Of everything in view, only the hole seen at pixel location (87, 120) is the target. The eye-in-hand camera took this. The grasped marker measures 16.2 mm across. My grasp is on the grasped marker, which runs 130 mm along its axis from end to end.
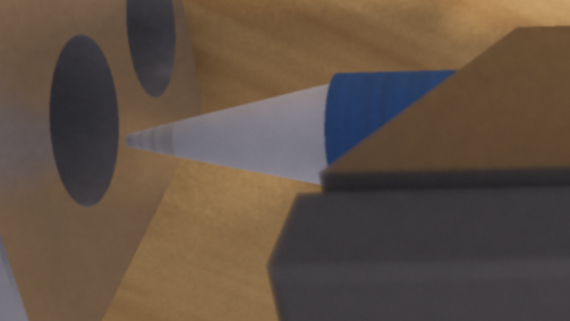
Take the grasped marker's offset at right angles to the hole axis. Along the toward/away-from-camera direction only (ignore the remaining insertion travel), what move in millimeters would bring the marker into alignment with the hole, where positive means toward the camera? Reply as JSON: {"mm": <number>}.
{"mm": 9.7}
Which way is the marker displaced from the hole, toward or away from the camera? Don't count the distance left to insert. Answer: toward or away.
away
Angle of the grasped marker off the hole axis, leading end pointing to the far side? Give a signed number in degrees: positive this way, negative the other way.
5
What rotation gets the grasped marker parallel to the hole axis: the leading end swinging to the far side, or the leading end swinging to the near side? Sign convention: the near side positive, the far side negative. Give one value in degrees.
5
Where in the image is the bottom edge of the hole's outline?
(90, 206)
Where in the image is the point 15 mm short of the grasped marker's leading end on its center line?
(242, 137)
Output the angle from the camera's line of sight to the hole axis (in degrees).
69 degrees
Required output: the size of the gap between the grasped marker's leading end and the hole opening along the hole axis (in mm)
1.3 mm
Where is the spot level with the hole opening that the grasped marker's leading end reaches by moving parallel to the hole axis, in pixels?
(117, 140)
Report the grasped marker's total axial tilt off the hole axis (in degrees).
5 degrees
